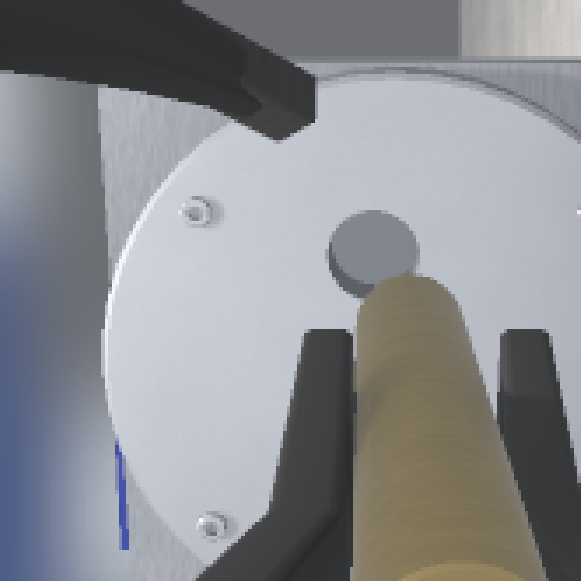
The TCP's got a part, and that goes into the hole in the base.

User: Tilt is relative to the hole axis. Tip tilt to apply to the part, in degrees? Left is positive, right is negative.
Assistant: -2°
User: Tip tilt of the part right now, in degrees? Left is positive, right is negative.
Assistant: +2°
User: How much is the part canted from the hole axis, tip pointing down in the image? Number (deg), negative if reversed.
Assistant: 1
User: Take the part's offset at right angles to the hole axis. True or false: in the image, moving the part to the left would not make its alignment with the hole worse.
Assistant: True
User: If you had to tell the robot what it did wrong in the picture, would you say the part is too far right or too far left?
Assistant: I'd say it's too far right.
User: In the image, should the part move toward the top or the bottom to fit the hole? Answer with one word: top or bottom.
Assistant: top
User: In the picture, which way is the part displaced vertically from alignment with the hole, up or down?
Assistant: Down
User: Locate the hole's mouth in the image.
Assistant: (373, 256)
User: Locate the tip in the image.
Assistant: (410, 326)
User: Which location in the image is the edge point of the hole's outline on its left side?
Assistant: (327, 256)
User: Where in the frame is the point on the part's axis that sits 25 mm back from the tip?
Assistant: (416, 371)
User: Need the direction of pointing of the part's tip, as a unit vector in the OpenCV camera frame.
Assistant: [-0.05, -0.28, 0.96]
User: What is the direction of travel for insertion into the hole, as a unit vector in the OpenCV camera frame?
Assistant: [-0.01, -0.30, 0.95]
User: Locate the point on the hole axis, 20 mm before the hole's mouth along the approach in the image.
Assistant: (370, 281)
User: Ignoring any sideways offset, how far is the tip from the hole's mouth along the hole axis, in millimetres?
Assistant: Hard to tell from nearly end-on: probably 28 to 54 mm. A side view would help.
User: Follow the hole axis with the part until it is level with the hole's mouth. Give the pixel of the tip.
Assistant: (409, 267)
